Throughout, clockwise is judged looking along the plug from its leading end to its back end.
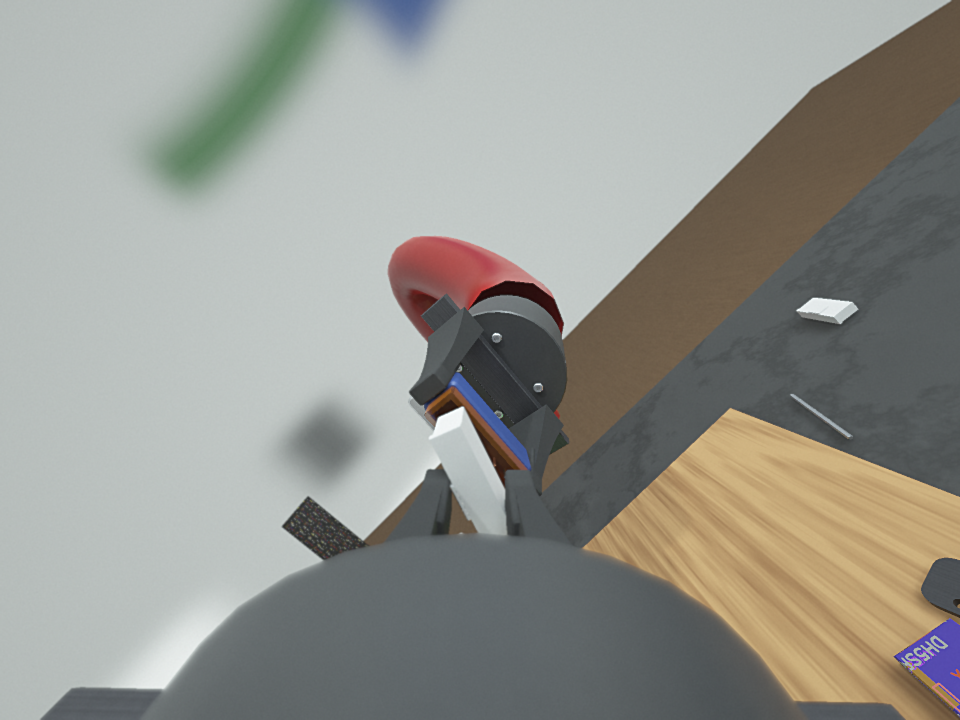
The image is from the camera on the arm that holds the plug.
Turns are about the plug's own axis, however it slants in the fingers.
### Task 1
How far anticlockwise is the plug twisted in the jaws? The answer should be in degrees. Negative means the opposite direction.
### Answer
-26
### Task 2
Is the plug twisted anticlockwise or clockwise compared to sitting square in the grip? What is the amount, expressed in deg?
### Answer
26° clockwise
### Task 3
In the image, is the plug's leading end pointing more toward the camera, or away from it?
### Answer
away
